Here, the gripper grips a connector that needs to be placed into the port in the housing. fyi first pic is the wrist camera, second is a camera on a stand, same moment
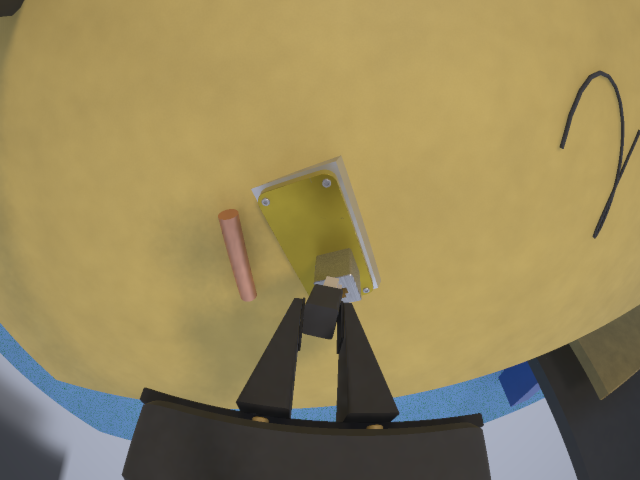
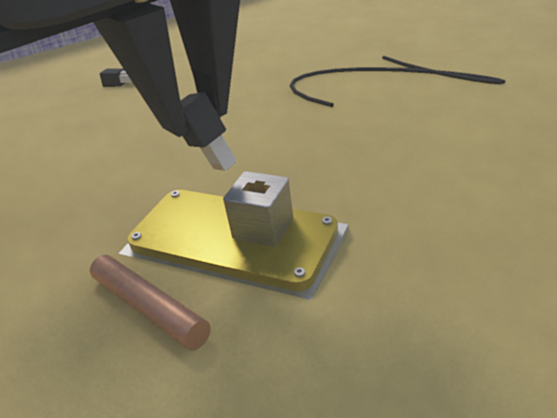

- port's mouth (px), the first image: [338, 292]
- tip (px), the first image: [331, 286]
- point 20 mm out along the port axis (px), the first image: [338, 319]
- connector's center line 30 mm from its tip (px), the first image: [320, 317]
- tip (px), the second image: [224, 166]
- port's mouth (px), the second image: [256, 187]
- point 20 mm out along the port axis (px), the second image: [249, 150]
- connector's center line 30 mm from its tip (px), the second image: [189, 109]
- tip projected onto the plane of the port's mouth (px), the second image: [228, 182]
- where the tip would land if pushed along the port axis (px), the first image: [331, 274]
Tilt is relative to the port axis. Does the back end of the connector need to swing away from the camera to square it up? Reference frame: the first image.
Yes
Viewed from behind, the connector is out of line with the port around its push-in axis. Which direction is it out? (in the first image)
Clockwise
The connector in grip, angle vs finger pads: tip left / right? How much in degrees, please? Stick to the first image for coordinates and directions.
right, 10 degrees
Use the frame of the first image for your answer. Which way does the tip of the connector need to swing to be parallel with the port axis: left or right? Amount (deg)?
left, 8 degrees
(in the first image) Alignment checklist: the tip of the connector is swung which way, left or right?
right
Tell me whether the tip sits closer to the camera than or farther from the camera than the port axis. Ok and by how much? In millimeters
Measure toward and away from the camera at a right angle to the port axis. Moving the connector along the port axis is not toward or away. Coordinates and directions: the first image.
closer, 14.4 mm
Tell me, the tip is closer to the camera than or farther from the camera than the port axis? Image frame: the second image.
farther
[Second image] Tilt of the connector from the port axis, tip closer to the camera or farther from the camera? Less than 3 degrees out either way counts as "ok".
closer
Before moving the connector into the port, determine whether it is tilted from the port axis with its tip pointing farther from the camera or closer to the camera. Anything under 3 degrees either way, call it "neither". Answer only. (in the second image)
closer
